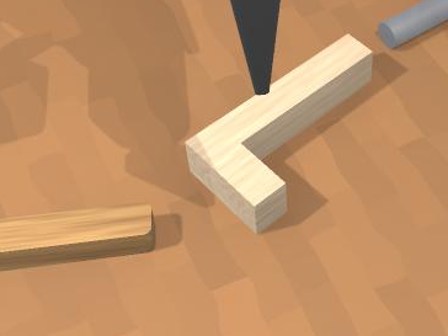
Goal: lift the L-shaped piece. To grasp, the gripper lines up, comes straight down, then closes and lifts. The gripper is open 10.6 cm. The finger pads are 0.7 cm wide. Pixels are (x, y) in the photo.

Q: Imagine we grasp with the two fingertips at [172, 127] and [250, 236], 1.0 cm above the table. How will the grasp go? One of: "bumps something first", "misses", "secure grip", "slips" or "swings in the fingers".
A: slips
